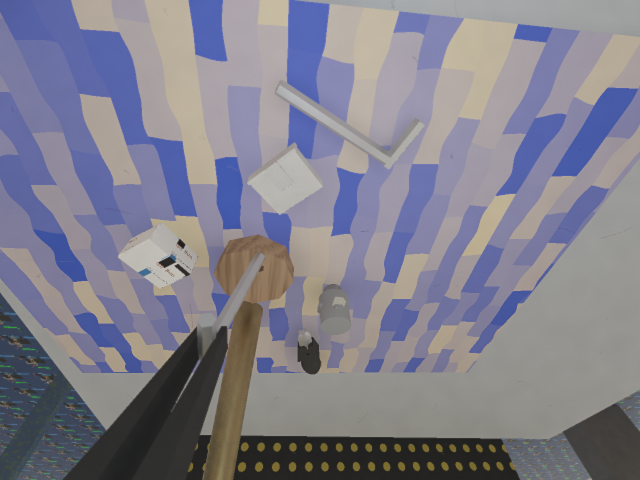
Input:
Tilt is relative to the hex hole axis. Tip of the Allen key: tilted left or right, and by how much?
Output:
Right by 13°

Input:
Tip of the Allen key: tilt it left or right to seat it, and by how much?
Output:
Left by 13°

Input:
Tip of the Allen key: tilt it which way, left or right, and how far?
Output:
13° to the left

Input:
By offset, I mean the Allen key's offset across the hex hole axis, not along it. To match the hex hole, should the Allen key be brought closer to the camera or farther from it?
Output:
Farther

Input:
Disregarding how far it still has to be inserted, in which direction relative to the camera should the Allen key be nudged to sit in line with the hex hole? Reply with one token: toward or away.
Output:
away
